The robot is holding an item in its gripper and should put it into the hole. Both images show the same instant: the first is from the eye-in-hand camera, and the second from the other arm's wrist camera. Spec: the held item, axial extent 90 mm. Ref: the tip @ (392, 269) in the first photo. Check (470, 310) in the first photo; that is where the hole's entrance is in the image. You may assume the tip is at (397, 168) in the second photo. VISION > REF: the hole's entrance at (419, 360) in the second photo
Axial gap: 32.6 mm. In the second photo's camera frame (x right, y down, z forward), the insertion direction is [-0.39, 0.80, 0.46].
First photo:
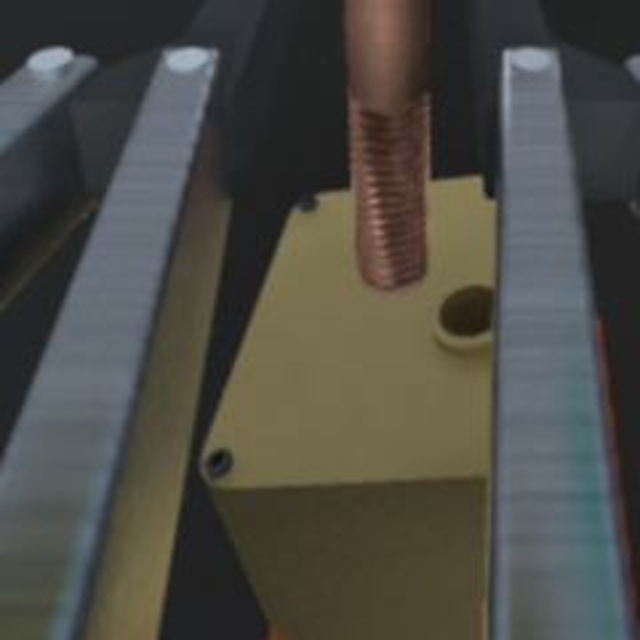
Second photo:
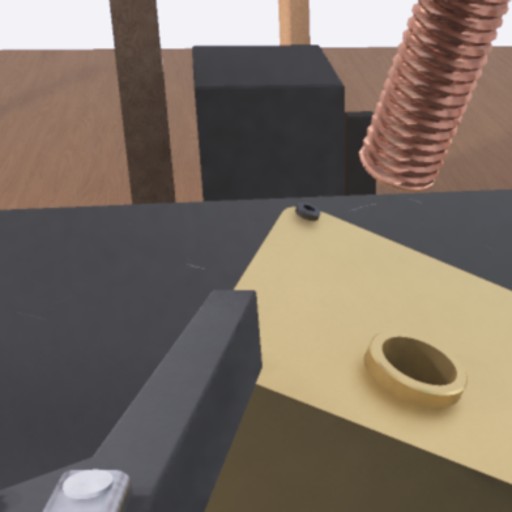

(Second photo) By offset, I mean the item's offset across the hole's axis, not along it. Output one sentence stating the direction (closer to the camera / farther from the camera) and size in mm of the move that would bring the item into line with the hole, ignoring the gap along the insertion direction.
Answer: Move it 8 mm closer to the camera.
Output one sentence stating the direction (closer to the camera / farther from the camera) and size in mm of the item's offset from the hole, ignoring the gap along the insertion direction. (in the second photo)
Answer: The item is 8 mm farther from the camera.
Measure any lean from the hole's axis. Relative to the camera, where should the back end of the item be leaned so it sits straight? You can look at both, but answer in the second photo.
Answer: Away from the camera
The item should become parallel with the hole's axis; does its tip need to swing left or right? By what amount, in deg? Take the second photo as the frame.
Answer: 0°
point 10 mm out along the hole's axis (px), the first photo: (463, 279)
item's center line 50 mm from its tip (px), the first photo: (388, 70)
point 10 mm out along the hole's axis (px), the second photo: (438, 320)
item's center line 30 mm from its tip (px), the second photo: (451, 31)
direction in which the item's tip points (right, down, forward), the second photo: [-0.35, 0.69, 0.64]
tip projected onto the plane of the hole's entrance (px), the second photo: (340, 304)
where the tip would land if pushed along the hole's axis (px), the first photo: (424, 378)
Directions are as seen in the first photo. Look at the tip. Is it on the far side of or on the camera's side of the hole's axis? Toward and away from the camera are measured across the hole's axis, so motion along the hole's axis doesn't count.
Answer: camera's side
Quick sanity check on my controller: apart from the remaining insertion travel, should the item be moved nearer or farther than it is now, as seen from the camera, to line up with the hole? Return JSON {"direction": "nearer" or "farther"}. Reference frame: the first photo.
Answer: {"direction": "farther"}
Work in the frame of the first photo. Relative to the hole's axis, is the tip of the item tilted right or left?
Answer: left
